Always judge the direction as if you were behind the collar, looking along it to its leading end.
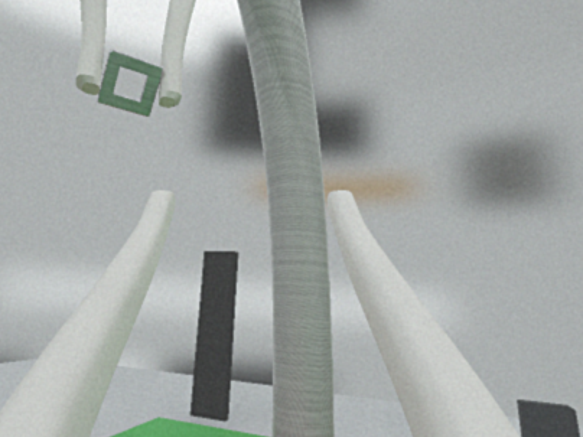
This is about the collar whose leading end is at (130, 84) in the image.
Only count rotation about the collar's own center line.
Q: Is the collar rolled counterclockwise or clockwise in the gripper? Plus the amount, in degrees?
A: 7° counterclockwise
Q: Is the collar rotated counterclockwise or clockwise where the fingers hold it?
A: Counterclockwise
